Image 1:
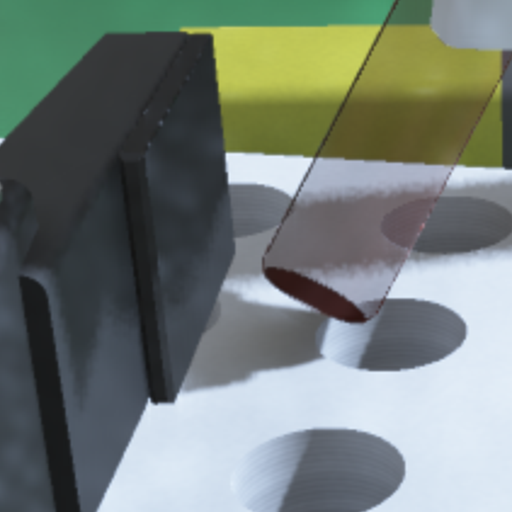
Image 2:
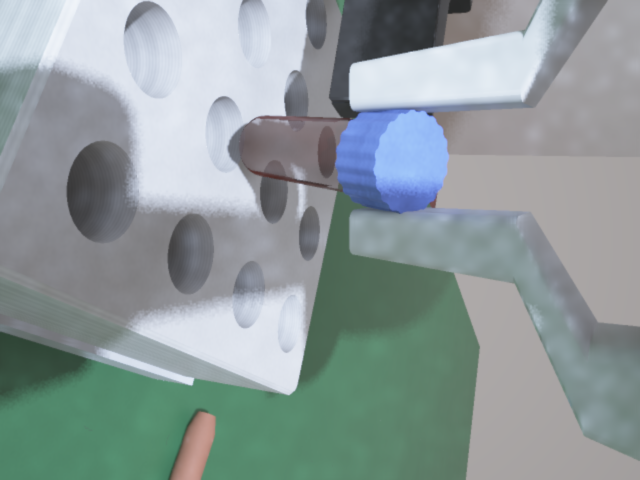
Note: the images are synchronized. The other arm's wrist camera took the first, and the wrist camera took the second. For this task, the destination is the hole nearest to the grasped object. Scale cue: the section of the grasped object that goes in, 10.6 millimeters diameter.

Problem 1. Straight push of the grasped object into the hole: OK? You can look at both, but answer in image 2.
Not yet. Tilt the grasped object's tail end 3° toward the top of the picture and 32° further from the camera, pivoting on its tip. Shift the grasped object 1.8 mm toward the top of the picture and 5.8 mm nearer to the camera. Then guide it straight in.

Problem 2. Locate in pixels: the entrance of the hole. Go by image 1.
(391, 333)

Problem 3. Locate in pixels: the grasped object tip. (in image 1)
(315, 295)

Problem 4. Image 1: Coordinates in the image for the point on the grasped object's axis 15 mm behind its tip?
(397, 136)

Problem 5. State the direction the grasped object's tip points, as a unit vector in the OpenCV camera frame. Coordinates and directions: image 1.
[-0.47, 0.87, 0.11]

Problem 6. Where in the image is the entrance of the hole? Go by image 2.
(226, 134)

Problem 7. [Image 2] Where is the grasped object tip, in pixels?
(262, 145)

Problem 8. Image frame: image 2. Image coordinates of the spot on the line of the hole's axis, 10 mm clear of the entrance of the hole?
(279, 134)

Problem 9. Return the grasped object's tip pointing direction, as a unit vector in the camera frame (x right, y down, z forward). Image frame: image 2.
[-0.59, -0.19, 0.78]

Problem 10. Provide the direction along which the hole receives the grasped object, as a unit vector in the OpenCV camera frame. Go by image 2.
[-0.93, -0.07, 0.36]

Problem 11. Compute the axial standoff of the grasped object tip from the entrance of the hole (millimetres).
3.9

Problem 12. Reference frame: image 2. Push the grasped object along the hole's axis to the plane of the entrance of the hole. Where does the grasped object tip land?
(243, 145)

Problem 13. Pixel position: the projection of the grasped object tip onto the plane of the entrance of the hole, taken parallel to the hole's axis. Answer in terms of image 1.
(318, 336)

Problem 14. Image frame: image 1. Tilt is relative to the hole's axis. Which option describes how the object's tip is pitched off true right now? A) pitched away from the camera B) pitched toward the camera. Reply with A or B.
B

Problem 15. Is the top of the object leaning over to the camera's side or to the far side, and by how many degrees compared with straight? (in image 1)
To the far side, 12 degrees.
